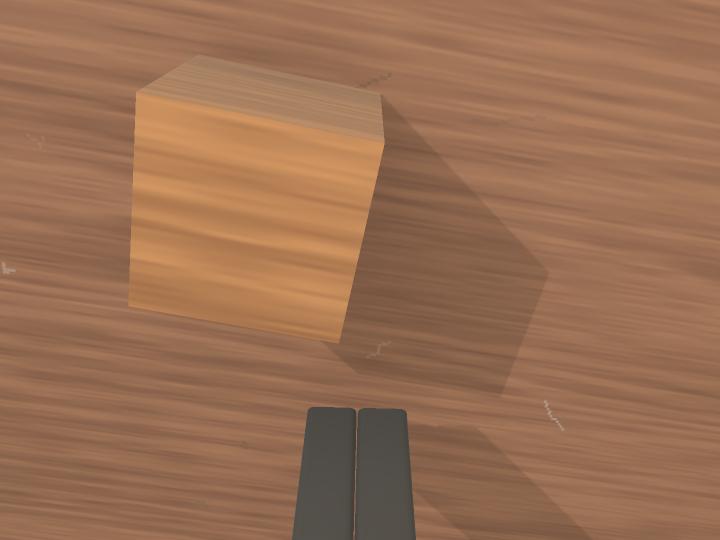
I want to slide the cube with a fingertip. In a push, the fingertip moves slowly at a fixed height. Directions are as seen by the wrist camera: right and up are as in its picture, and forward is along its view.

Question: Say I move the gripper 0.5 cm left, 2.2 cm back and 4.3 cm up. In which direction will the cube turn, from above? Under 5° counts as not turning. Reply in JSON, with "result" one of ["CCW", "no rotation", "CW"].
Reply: {"result": "CCW"}

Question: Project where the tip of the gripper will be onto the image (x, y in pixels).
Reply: (327, 214)

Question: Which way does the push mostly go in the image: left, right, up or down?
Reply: up

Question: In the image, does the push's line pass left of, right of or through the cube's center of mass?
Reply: Right of it
